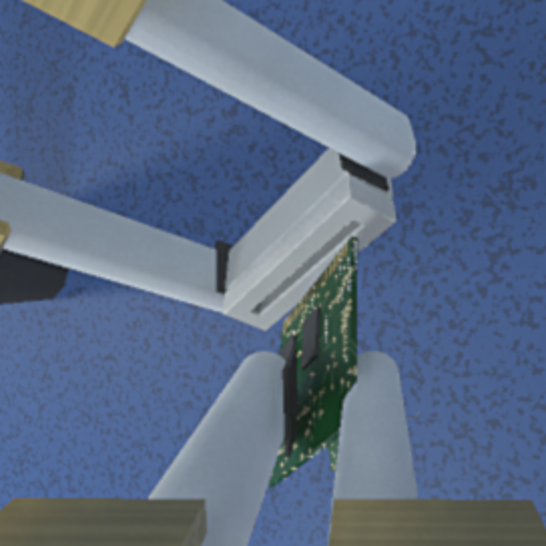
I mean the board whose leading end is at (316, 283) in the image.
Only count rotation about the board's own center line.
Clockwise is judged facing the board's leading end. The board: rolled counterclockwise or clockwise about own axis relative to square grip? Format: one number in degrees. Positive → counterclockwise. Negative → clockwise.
28.2
